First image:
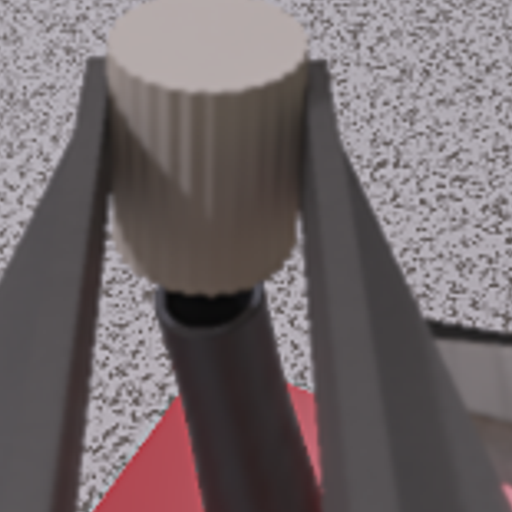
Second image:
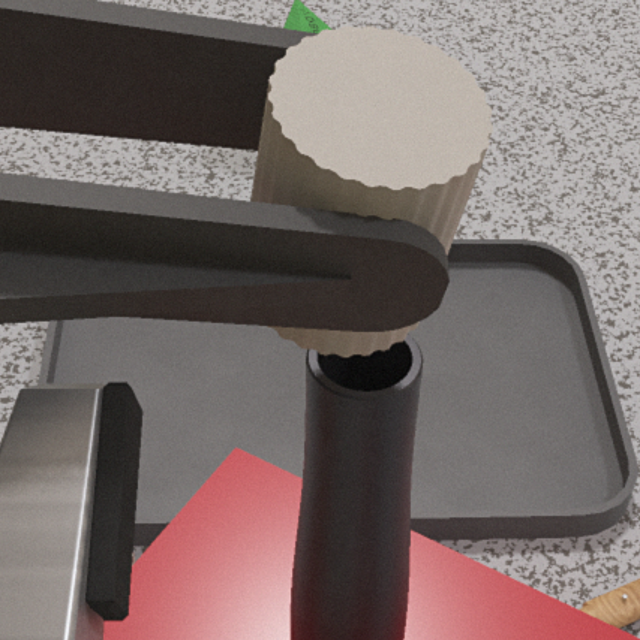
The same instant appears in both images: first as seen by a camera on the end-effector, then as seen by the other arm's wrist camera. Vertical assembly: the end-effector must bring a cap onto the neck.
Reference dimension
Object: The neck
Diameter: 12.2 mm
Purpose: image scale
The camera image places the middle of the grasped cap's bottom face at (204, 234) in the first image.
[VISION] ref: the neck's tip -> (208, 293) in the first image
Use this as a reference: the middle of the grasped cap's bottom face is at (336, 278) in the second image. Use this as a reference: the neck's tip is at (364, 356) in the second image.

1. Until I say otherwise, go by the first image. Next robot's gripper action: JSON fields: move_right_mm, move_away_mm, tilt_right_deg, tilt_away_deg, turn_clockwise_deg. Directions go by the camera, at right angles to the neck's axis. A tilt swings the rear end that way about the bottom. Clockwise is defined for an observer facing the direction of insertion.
{"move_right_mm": -1.1, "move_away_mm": 3.7, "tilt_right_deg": -12, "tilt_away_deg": -6, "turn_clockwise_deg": 0}
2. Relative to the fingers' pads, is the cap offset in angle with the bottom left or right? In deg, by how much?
0°
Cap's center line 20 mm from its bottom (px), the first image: (207, 61)
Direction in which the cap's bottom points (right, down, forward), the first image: [0.01, 0.83, 0.55]
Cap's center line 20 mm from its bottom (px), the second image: (376, 125)
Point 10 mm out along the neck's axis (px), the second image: (369, 283)
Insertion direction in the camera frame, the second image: [-0.04, 0.68, 0.73]
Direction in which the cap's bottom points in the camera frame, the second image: [-0.18, 0.53, 0.83]
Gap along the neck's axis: 12 mm
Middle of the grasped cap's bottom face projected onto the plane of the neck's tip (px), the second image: (332, 369)
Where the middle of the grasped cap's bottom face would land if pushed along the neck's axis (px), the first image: (224, 315)
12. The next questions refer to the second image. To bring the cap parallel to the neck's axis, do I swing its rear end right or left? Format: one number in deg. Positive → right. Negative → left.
-8
